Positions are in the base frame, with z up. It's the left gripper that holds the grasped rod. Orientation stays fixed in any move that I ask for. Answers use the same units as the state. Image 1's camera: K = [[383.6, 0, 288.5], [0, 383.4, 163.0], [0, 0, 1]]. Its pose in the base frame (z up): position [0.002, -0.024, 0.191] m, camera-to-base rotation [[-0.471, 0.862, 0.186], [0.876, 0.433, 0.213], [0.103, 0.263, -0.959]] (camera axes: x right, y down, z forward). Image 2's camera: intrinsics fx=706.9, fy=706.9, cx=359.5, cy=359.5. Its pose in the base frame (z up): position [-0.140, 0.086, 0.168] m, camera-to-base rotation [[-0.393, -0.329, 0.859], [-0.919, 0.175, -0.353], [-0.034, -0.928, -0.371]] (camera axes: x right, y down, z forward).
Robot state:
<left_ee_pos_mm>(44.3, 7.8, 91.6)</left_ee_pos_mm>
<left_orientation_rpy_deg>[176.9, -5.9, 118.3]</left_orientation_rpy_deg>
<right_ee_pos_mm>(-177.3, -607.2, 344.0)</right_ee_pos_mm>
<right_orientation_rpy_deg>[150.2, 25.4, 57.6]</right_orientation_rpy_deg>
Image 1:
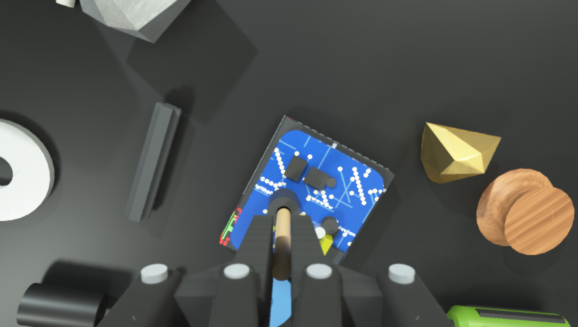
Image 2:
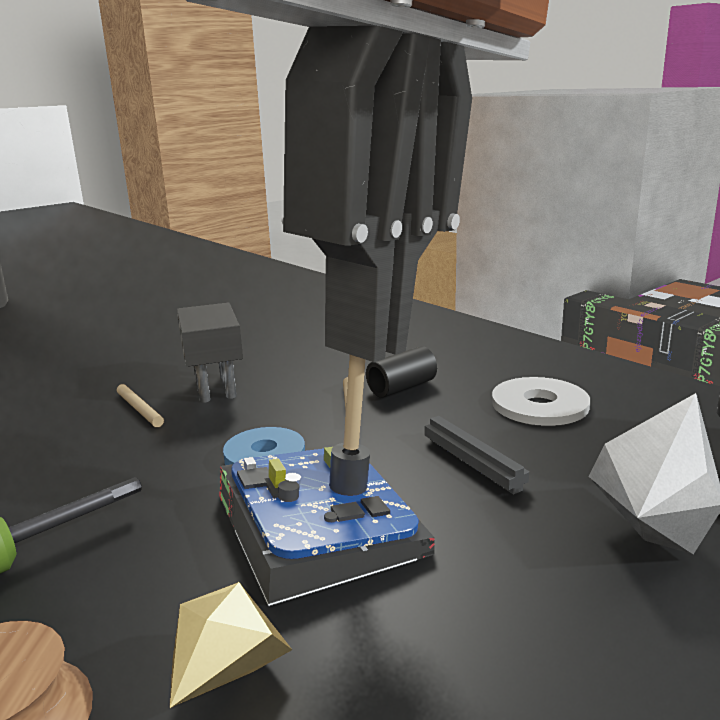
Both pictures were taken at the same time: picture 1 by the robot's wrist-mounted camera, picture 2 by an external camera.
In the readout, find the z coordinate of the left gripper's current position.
91.6 mm
